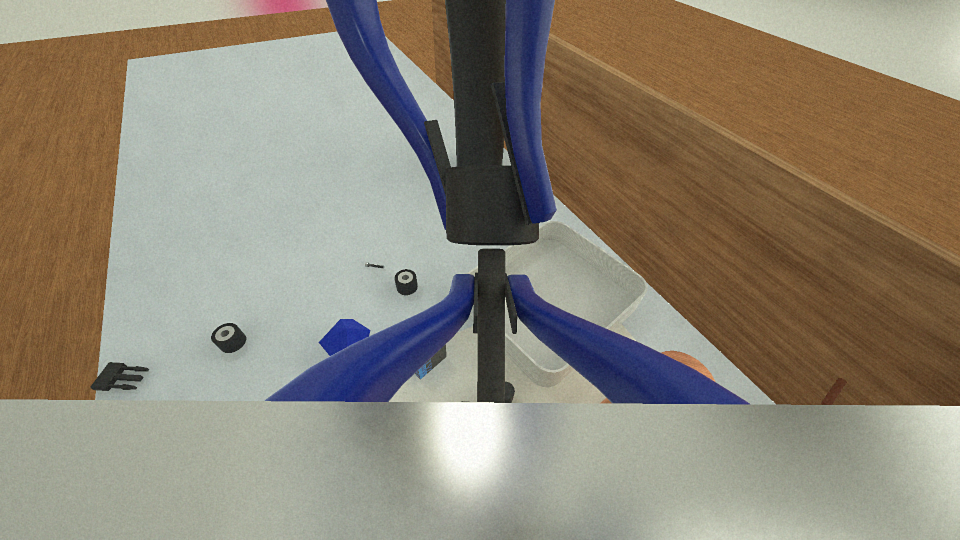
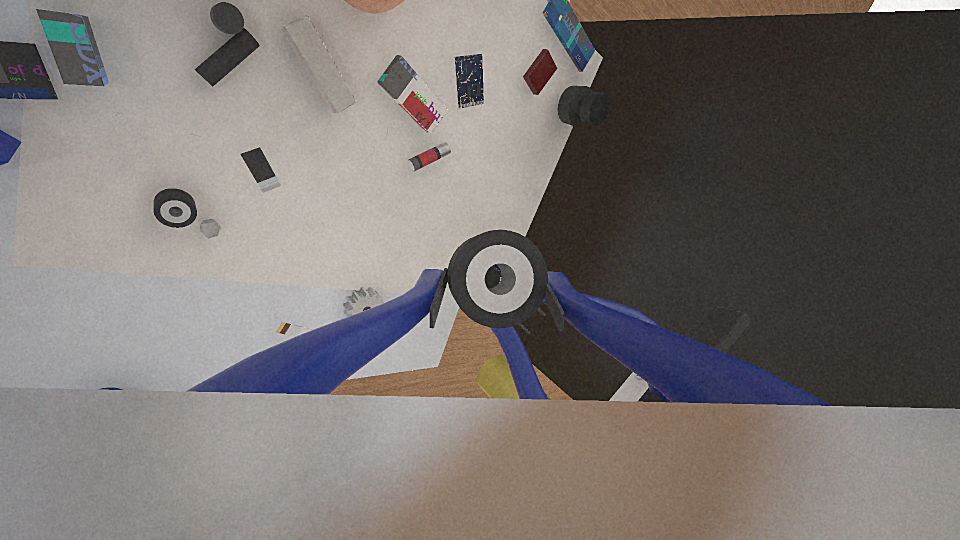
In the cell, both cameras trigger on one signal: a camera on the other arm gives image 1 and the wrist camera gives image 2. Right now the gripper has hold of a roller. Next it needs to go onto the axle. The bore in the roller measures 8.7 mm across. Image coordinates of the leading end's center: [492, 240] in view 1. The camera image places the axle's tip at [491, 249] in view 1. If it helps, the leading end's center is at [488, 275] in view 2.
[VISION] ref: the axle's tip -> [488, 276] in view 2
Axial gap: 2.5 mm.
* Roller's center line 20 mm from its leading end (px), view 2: [500, 279]
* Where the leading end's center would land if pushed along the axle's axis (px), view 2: [488, 275]
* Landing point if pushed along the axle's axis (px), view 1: [492, 249]
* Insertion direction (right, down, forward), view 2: [0.00, 0.09, 1.00]
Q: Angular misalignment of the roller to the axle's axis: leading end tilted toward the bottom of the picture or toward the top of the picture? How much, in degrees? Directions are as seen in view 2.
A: Up, 7°
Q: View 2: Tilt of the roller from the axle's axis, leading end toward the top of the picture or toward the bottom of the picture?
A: Up
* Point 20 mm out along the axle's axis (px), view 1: [492, 181]
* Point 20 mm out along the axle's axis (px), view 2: [490, 271]
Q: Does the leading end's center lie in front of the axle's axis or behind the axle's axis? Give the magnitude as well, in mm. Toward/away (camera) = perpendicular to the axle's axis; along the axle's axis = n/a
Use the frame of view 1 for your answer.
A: Behind, 0.3 mm
